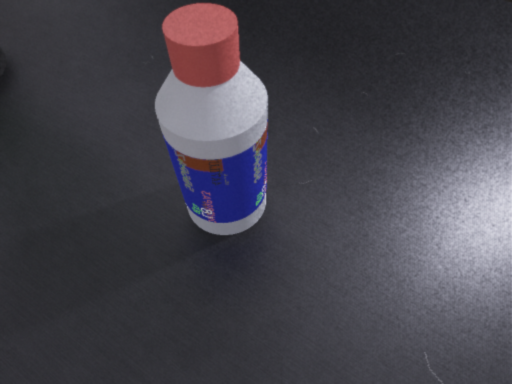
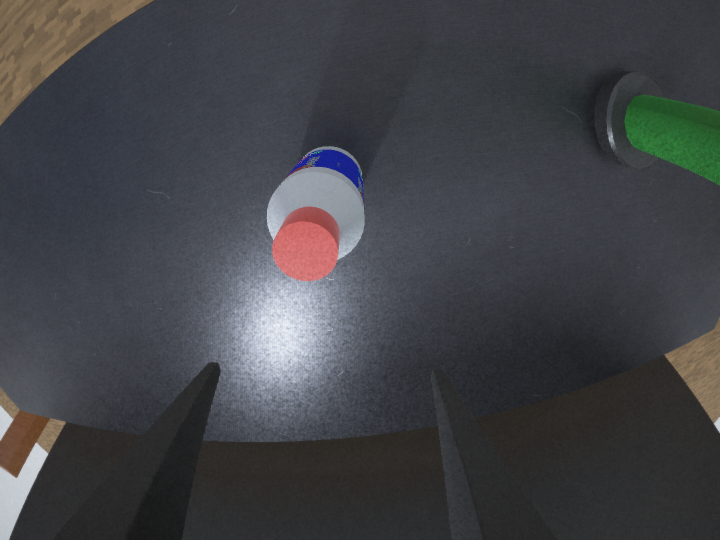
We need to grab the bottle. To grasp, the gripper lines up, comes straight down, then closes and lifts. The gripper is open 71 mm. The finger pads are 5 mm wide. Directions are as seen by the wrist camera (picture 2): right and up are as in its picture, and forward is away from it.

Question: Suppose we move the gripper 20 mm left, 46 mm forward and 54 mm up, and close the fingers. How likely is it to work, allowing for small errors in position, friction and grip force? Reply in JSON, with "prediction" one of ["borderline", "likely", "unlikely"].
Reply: {"prediction": "borderline"}

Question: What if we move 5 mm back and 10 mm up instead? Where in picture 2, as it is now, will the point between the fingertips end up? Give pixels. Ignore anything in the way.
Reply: [319, 348]

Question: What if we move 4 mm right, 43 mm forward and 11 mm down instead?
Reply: [342, 366]
